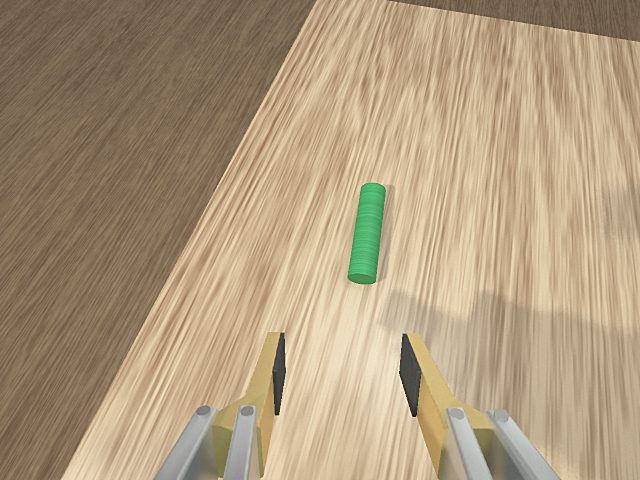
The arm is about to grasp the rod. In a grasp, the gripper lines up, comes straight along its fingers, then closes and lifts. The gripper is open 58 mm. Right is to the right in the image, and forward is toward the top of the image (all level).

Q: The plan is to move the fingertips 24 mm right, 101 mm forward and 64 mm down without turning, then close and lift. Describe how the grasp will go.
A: The fingers miss it, and close on air.

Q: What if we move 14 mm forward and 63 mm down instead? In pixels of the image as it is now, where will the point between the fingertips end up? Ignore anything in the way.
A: [337, 346]

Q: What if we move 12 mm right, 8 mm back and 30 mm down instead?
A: [362, 375]

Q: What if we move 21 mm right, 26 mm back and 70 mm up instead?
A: [430, 405]

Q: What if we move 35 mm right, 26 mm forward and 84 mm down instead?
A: [383, 335]

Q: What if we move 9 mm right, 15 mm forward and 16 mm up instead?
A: [362, 315]

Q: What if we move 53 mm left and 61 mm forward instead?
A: [249, 244]

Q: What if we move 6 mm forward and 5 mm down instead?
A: [341, 342]

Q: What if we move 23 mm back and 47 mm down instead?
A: [339, 405]
